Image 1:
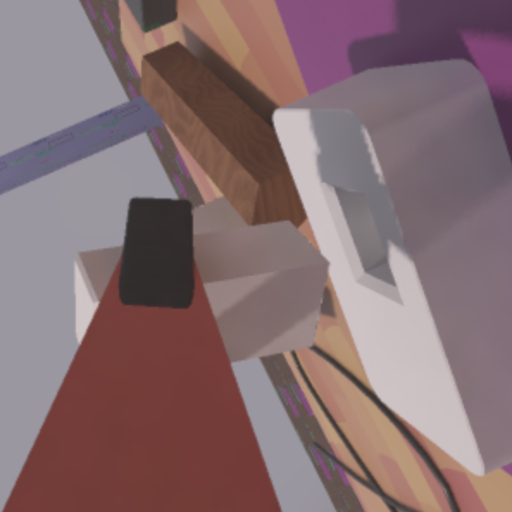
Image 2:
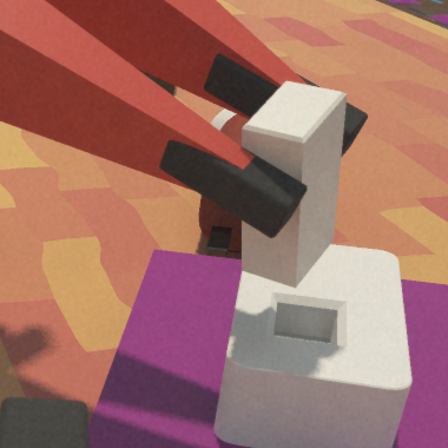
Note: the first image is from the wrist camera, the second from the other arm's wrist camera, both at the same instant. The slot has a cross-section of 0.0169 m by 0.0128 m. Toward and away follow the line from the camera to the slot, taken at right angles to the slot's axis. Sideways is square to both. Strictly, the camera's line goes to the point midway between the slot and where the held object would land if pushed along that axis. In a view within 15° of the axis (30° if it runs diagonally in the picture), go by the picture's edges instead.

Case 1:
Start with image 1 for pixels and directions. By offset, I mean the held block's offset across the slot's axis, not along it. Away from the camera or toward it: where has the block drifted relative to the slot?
Toward it

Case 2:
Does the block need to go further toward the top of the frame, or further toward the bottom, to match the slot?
Further toward the top

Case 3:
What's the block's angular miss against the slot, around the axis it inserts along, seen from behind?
24 degrees clockwise

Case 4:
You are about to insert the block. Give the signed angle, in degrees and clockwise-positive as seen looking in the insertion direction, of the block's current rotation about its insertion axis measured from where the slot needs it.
+24°

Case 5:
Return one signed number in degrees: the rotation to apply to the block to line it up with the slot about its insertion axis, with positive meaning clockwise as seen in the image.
-24

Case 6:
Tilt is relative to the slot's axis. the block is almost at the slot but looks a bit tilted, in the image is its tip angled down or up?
its tip is angled down.

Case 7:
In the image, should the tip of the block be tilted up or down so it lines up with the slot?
up

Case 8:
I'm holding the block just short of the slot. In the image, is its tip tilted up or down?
Down

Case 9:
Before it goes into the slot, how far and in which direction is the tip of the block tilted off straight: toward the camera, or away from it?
13° away from the camera

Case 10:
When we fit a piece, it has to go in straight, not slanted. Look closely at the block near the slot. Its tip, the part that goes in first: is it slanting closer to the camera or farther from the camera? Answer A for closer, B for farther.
B
